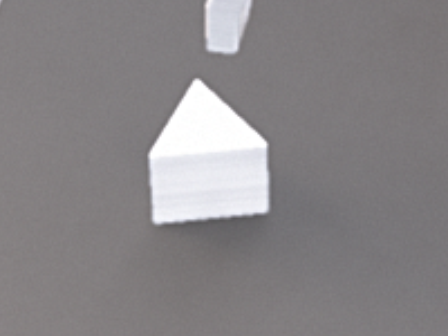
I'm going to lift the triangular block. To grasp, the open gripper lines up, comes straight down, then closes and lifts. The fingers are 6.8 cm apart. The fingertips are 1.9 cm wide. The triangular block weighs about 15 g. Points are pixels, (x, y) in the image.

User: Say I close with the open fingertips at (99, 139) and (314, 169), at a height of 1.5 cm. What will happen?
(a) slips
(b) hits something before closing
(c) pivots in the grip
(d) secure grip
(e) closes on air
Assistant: d
